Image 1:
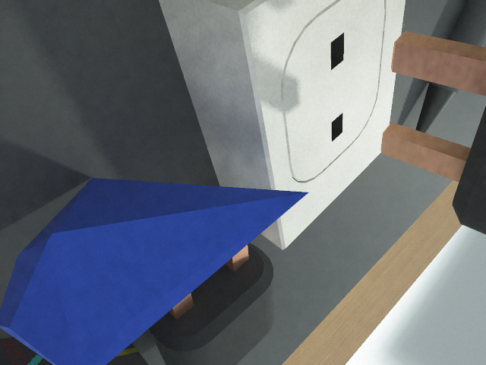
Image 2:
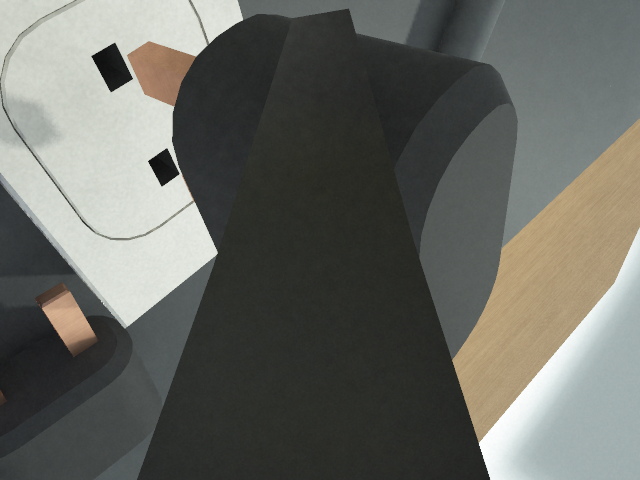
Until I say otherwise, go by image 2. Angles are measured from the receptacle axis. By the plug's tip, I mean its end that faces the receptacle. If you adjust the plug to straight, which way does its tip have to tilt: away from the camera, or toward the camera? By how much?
Away from the camera, 3 degrees
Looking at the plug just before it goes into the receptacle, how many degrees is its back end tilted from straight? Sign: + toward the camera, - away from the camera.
-3°
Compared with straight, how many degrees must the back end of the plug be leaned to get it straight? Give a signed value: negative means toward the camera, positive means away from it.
-3°
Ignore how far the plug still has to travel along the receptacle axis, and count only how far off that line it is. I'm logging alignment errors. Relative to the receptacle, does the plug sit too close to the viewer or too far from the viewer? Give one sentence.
It sits too close to the viewer.
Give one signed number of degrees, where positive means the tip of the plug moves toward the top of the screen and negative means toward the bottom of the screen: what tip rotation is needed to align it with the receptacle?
6
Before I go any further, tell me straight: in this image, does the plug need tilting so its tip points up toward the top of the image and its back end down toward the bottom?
Yes
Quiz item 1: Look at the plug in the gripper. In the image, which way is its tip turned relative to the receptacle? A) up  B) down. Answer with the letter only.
B
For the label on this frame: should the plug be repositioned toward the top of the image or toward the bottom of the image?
Bottom
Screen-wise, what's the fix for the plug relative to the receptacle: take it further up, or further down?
Take it further down on the screen.
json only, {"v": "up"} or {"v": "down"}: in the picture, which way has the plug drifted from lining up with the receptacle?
{"v": "up"}
